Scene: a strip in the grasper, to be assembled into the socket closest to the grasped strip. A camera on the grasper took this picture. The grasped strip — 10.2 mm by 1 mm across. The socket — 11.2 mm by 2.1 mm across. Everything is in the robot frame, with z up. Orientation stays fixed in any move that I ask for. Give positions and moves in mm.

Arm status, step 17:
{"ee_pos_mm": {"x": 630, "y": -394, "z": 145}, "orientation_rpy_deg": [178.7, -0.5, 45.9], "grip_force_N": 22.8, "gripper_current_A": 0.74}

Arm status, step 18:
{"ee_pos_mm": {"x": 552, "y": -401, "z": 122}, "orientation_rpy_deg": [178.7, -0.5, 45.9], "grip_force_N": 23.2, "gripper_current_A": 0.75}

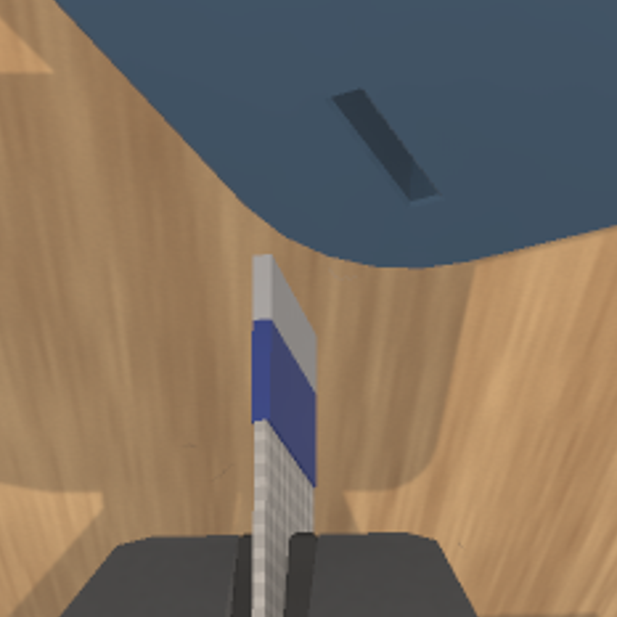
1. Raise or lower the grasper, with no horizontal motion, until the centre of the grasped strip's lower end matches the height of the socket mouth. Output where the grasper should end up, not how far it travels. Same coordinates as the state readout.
{"x": 552, "y": -401, "z": 110}
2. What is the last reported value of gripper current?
0.75 A
